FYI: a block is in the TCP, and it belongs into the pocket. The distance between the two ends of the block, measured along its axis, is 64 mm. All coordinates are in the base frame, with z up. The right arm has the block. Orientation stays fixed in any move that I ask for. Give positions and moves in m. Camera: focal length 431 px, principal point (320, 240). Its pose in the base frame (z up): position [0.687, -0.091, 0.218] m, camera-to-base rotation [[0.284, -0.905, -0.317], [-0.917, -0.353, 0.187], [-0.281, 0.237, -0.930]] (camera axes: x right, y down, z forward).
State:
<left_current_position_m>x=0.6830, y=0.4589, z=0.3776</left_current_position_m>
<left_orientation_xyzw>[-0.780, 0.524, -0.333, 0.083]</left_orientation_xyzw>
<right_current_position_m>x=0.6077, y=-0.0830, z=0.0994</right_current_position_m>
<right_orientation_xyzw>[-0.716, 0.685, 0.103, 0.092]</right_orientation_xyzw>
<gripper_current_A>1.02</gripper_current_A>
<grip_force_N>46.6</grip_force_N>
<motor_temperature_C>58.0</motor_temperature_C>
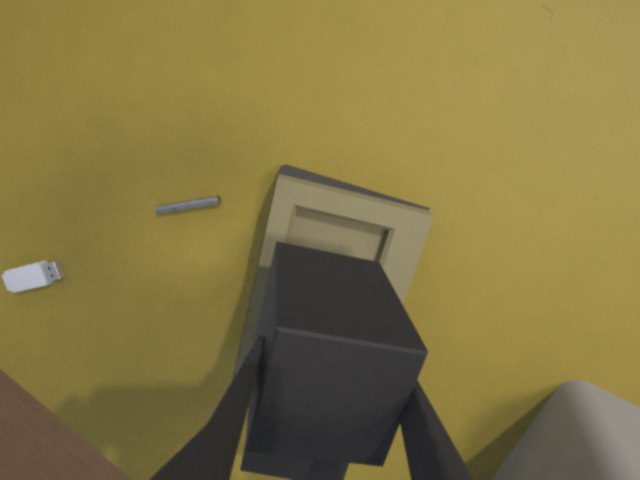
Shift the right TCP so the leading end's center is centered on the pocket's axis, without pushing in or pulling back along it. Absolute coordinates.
x=0.6136, y=-0.0893, z=0.0973

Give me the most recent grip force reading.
46.6 N
